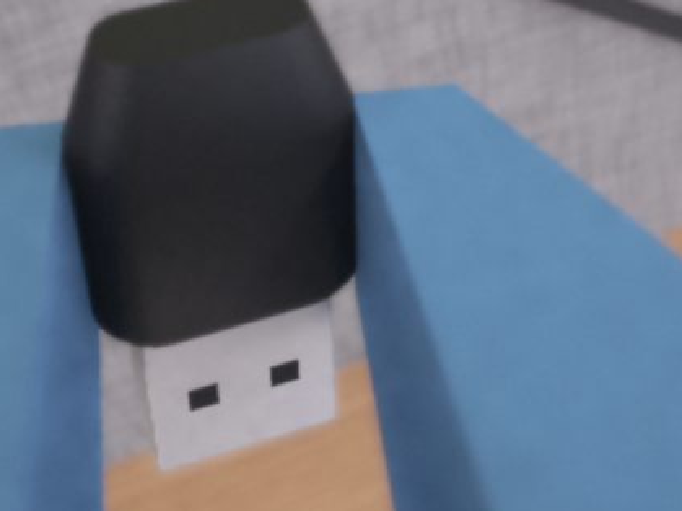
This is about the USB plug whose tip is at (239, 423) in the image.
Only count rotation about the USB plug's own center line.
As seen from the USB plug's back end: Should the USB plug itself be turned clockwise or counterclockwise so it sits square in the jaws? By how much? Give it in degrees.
15° clockwise

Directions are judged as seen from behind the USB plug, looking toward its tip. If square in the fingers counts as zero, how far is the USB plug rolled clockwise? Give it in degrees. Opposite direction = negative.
-15

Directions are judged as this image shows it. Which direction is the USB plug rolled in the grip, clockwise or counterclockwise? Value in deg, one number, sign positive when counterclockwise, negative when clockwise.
+15

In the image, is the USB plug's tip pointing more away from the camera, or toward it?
away
